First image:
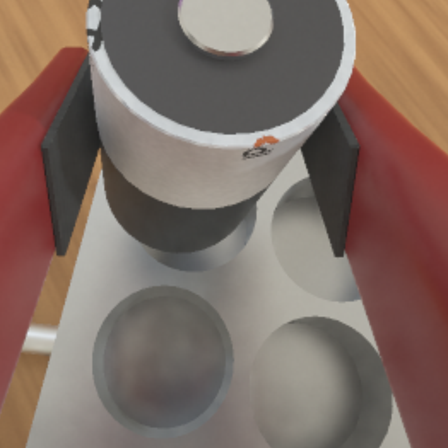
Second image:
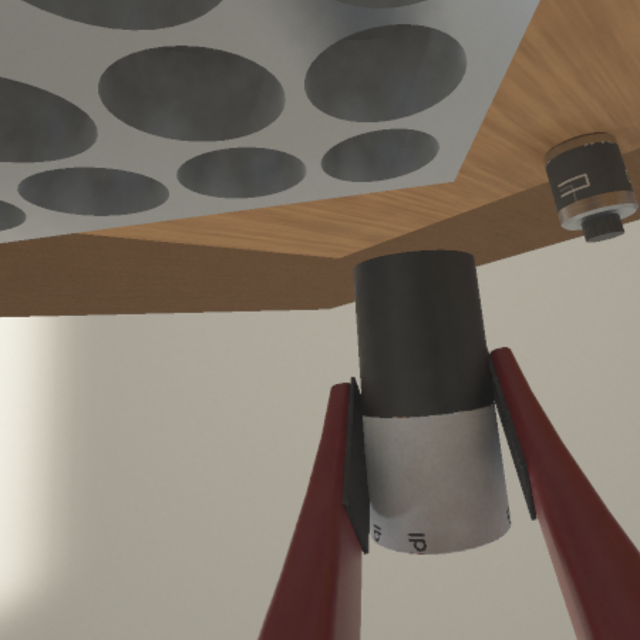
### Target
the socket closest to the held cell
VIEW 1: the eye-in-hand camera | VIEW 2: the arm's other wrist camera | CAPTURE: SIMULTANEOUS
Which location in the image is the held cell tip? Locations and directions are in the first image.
x=178, y=179
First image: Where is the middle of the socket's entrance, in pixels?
x=193, y=206
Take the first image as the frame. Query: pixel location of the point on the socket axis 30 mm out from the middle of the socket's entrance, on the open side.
x=198, y=161
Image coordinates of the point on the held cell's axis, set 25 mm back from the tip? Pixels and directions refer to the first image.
x=195, y=123
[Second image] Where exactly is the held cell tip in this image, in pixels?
x=413, y=263
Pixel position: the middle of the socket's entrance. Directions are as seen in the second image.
x=380, y=158
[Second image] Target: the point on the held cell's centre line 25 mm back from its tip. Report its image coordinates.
x=426, y=385
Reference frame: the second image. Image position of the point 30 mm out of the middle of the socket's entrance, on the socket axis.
x=402, y=283
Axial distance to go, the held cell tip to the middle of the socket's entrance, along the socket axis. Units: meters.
0.026 m
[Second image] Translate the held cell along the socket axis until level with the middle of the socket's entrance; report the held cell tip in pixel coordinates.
x=393, y=151
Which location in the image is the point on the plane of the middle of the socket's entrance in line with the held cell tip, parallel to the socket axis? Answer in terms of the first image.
x=178, y=215
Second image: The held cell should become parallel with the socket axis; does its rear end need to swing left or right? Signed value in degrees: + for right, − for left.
5
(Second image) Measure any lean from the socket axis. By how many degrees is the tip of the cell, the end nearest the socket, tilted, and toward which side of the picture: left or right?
5° to the right
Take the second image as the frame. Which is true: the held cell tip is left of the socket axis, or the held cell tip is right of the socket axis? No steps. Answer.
Right
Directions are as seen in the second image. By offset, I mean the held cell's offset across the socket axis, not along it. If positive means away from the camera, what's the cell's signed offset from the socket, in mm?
-2 mm
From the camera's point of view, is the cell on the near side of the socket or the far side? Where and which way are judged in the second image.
The near side.
